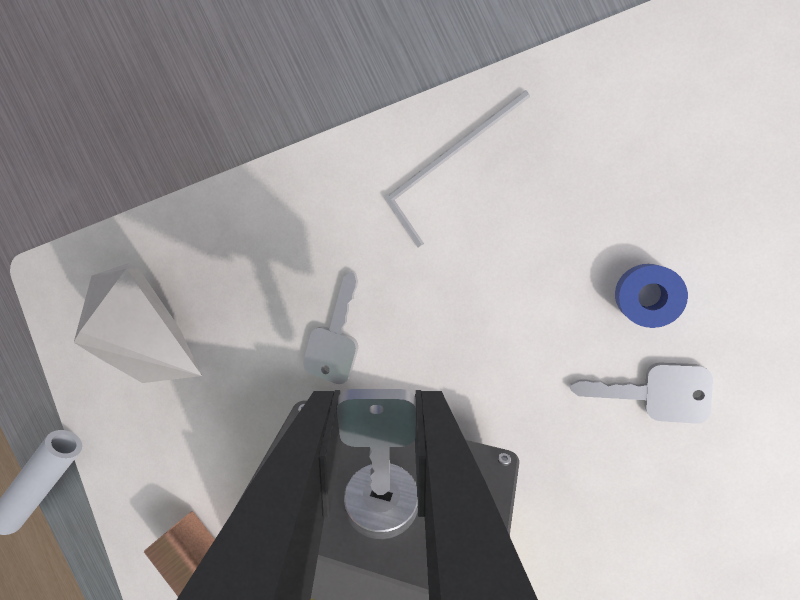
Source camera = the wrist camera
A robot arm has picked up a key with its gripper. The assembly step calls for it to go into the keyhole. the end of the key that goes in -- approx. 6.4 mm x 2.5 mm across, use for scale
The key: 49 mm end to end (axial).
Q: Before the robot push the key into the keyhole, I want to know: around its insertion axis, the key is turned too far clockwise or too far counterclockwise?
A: Too far counterclockwise
